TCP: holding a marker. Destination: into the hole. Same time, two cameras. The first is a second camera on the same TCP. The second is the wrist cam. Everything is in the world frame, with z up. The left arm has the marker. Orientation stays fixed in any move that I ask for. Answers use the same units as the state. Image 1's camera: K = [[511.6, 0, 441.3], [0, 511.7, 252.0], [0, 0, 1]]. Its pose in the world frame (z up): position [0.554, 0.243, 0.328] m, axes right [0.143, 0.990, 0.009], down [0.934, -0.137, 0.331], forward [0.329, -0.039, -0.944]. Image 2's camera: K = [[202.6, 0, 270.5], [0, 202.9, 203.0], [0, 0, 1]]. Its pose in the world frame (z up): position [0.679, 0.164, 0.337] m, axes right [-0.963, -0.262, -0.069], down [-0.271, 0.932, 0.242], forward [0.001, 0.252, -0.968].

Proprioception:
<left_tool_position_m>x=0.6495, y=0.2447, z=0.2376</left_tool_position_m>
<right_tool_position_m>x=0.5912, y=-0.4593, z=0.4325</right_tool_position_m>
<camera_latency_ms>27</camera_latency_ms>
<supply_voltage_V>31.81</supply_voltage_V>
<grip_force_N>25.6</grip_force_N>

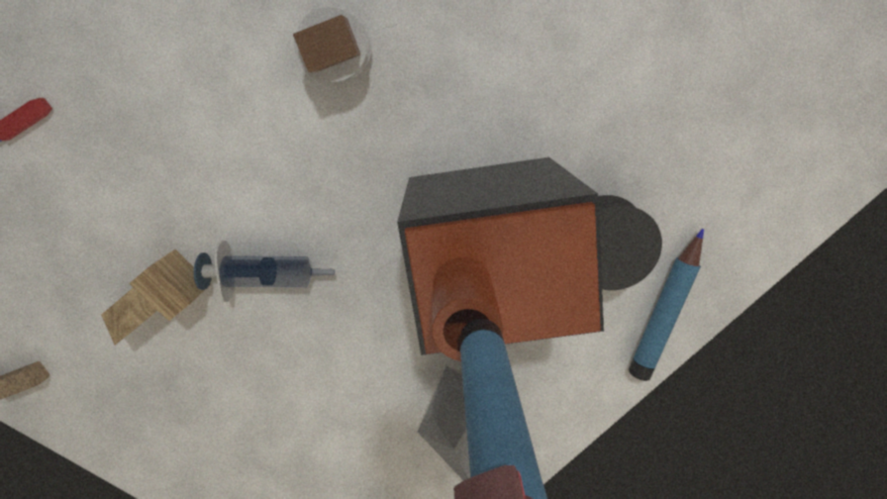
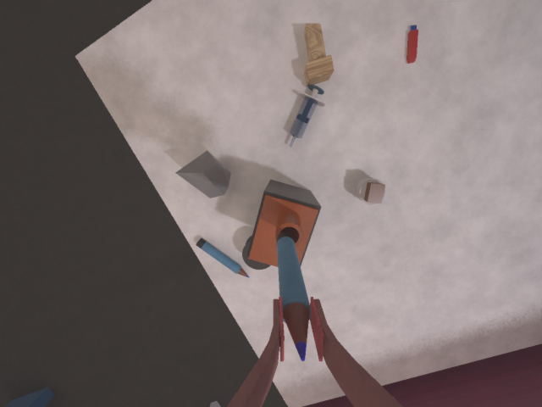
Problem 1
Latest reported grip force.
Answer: 25.6 N

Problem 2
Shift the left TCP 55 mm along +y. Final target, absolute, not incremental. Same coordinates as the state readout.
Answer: x=0.6495, y=0.2997, z=0.2376

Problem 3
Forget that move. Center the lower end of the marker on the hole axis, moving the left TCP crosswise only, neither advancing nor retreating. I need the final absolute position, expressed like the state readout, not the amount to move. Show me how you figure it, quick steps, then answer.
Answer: Now at x=0.6495, y=0.2447, z=0.2376
Move by x=-0.0034, y=-0.0049, z=0.0000
x: 0.6495 - 0.0034 = 0.6461
y: 0.2447 - 0.0049 = 0.2398
z: 0.2376 + 0.0000 = 0.2376
Final answer: x=0.6461, y=0.2398, z=0.2376
